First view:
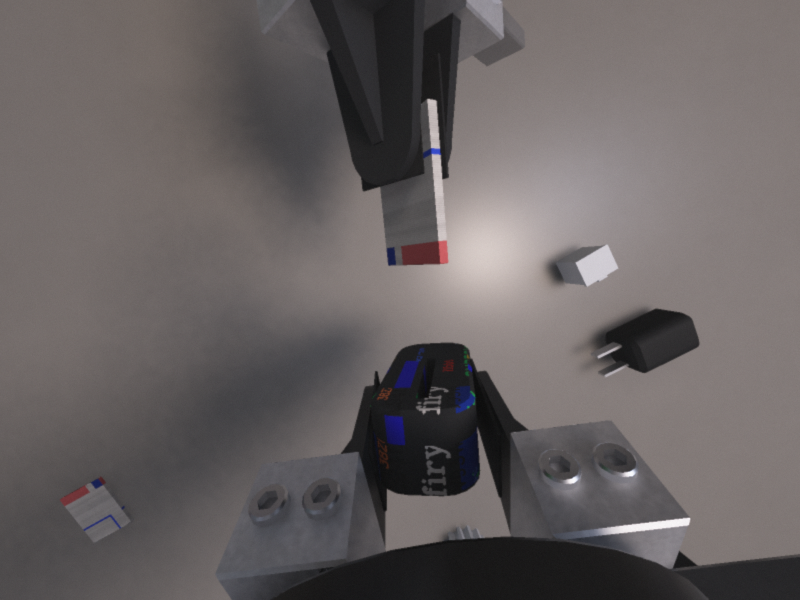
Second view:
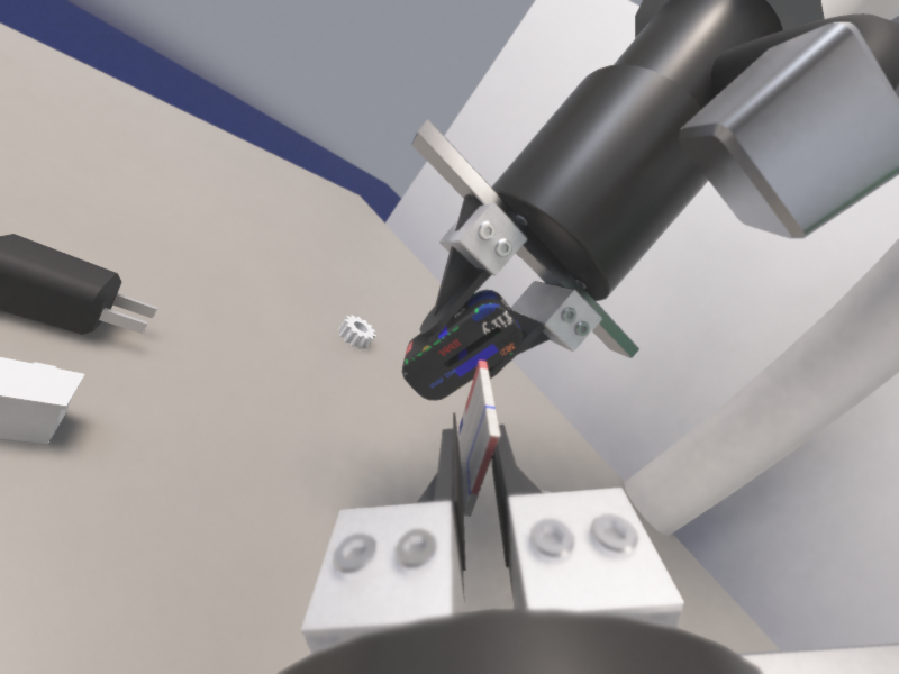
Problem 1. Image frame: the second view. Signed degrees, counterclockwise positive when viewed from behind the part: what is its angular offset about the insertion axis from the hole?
+39
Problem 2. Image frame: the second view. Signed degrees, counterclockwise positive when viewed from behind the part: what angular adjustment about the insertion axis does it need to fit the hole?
-39
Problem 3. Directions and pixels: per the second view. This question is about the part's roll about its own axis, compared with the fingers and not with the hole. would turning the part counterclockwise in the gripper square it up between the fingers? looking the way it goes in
yes
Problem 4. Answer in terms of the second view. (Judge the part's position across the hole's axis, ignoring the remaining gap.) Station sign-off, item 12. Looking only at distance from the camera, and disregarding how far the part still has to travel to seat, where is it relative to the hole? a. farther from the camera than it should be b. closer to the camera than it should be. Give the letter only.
a
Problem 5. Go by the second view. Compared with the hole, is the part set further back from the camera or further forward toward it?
Further back
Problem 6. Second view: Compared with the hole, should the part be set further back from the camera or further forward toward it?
Further forward
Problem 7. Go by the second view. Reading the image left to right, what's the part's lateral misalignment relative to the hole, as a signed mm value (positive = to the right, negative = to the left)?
-1.8 mm
